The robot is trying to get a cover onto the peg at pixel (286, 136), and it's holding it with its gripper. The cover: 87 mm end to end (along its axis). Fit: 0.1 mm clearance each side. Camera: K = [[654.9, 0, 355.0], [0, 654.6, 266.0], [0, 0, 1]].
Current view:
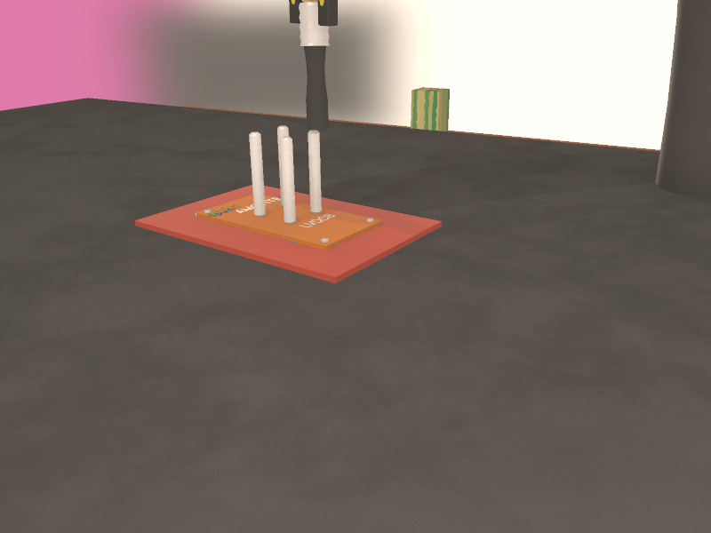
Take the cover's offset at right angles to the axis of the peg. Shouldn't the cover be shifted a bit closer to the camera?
Yes
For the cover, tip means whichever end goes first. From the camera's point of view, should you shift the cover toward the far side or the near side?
The near side
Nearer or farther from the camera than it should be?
farther
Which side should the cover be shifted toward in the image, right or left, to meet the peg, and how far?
Left, 18.9 mm
